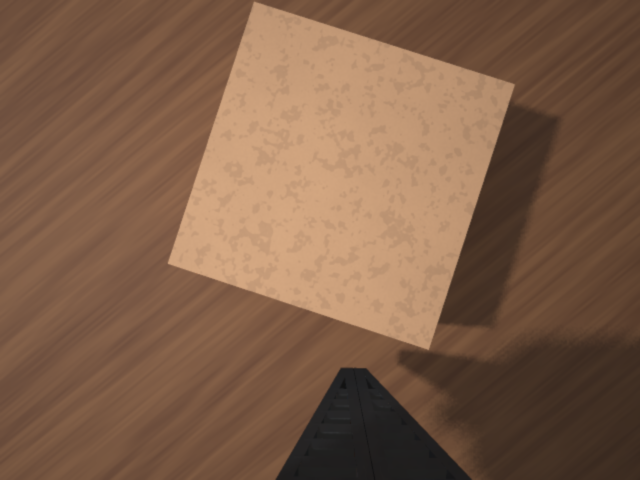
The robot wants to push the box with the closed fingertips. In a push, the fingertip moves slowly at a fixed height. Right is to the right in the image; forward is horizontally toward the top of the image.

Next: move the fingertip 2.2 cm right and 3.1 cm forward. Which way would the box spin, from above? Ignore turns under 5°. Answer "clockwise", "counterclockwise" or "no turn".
counterclockwise

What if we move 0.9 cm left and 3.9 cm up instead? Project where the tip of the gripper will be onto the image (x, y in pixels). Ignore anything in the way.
(325, 434)

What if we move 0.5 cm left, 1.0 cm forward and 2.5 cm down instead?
(336, 329)
